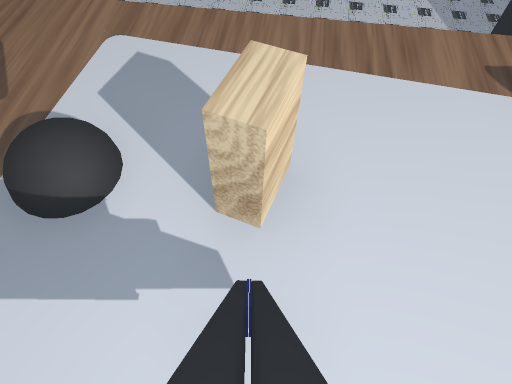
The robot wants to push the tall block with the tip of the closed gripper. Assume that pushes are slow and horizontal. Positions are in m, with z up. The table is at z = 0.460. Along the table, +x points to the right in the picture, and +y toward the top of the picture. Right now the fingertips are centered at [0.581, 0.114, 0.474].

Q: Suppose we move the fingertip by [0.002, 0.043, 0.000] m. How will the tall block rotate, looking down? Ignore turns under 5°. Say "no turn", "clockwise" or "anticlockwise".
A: no turn

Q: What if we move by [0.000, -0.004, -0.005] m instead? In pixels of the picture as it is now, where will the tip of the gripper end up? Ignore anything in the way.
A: [248, 305]

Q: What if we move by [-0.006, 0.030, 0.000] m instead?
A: [237, 226]

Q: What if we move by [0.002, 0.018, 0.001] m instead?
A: [254, 251]
